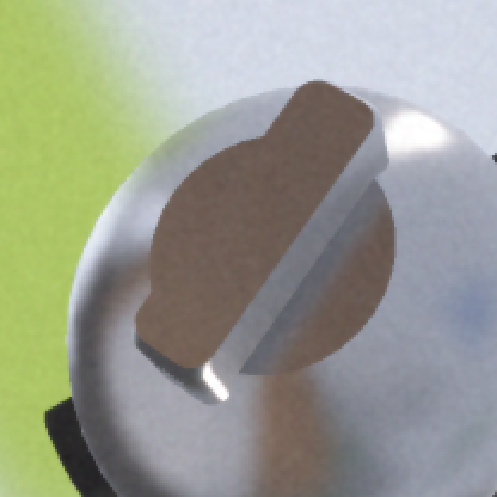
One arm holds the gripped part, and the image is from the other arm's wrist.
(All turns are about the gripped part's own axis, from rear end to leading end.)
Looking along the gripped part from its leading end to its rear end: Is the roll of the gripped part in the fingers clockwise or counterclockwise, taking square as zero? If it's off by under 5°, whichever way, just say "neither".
counterclockwise
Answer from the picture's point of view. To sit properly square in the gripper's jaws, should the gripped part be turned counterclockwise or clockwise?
clockwise
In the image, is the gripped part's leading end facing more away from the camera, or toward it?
toward
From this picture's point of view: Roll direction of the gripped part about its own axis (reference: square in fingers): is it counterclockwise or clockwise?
counterclockwise
